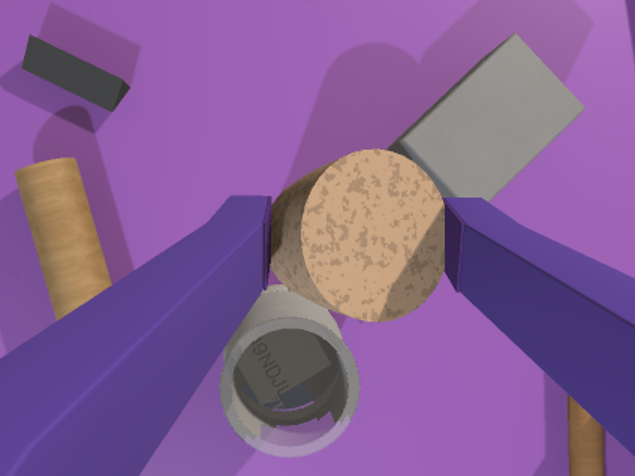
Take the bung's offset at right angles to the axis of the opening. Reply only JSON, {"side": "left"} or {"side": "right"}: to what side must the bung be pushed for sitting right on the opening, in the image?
{"side": "left"}
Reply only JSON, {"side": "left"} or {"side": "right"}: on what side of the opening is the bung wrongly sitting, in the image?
{"side": "right"}
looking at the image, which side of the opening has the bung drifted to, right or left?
right
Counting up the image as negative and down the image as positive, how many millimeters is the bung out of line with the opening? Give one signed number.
-38.7 mm
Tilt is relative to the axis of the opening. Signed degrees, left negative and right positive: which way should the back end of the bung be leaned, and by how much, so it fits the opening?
-21.7°
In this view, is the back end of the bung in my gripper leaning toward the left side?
No
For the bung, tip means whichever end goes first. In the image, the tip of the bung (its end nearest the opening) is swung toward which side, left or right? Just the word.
left
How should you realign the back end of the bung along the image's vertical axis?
Tilt it down
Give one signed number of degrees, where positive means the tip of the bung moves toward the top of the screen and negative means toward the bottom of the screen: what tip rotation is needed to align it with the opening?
1.5
